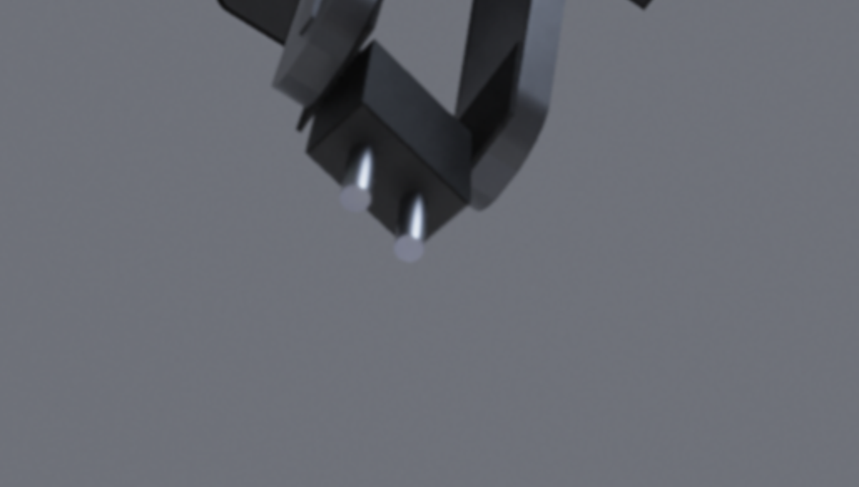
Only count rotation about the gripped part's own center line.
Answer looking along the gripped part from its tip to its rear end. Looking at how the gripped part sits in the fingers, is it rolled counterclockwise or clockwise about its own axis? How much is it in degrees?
Clockwise, 13 degrees
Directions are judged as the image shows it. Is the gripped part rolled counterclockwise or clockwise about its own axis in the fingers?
Clockwise
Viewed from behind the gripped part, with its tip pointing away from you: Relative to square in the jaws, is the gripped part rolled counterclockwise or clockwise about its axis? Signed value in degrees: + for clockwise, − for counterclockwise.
-13
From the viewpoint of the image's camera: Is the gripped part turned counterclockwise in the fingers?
No
